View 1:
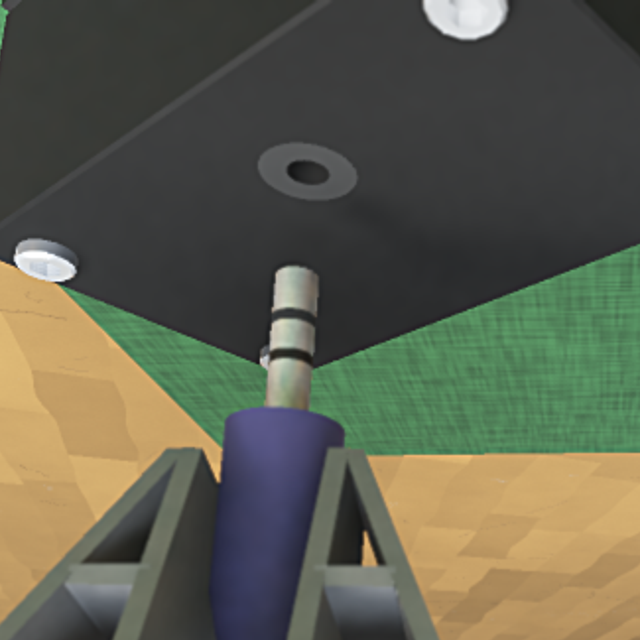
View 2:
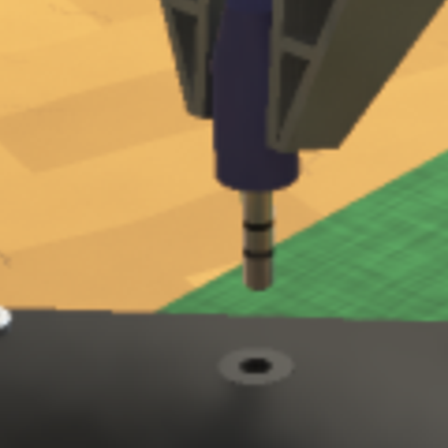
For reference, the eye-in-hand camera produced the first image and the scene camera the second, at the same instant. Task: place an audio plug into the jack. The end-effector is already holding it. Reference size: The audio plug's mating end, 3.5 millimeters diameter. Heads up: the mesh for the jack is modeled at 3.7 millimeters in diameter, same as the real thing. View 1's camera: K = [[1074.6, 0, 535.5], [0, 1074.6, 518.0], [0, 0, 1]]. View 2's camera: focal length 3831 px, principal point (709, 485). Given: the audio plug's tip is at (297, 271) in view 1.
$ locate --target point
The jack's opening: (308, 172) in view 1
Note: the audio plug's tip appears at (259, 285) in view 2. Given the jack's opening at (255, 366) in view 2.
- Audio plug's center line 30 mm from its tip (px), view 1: (270, 626)
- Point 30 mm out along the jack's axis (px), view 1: (282, 503)
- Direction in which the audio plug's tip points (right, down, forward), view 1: [0.01, -0.96, 0.28]
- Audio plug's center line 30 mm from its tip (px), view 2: (254, 41)
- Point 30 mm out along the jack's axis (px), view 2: (251, 127)
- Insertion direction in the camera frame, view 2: [-0.05, 0.86, 0.51]
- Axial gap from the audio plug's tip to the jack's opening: 10.0 mm
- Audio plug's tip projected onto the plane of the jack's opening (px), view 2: (260, 364)
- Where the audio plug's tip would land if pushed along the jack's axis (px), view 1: (305, 167)
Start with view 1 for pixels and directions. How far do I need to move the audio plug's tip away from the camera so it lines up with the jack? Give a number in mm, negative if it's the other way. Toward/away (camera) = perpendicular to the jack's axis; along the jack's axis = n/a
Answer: 0.7
